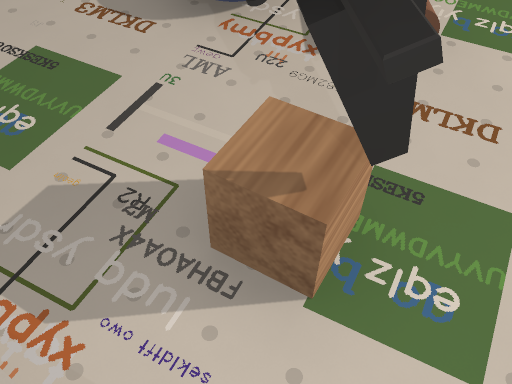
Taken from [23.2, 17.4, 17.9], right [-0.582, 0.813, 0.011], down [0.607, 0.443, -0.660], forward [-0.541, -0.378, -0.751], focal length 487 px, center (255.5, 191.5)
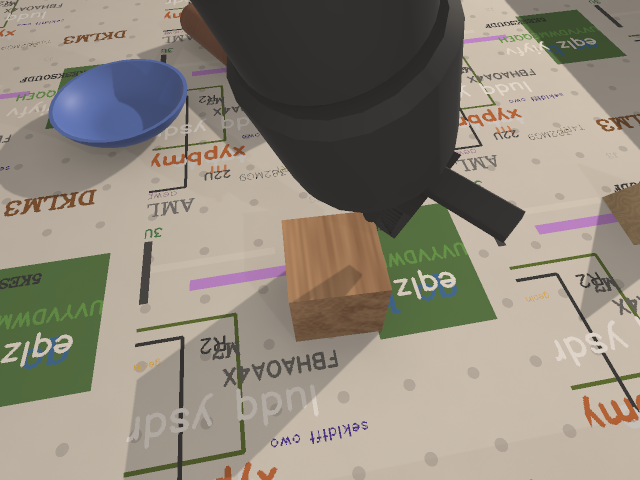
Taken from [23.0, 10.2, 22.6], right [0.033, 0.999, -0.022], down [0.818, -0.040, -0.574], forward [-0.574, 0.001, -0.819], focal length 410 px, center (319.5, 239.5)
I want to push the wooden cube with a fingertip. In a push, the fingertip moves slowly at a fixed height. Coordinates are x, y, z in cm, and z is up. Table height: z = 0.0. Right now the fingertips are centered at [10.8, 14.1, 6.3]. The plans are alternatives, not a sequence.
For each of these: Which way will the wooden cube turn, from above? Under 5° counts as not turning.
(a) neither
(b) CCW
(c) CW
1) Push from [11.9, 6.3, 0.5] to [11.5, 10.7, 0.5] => a
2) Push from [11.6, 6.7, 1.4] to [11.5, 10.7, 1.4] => a
